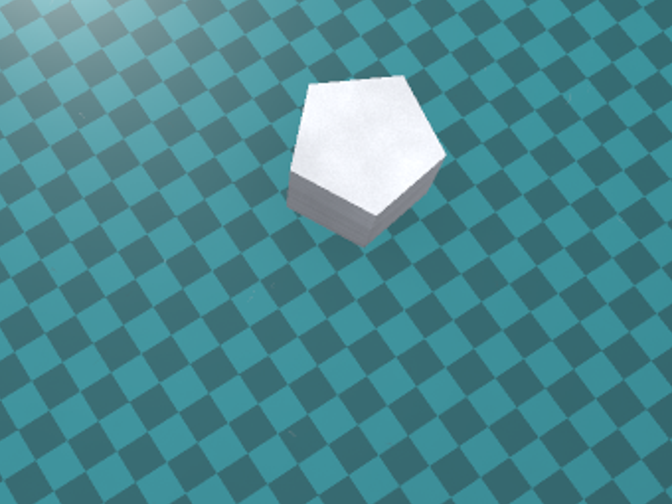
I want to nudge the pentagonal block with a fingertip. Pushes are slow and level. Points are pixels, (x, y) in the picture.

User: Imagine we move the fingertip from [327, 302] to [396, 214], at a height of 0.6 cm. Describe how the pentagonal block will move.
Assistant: It slides, and turns counterclockwise by about 25° (seen from above).
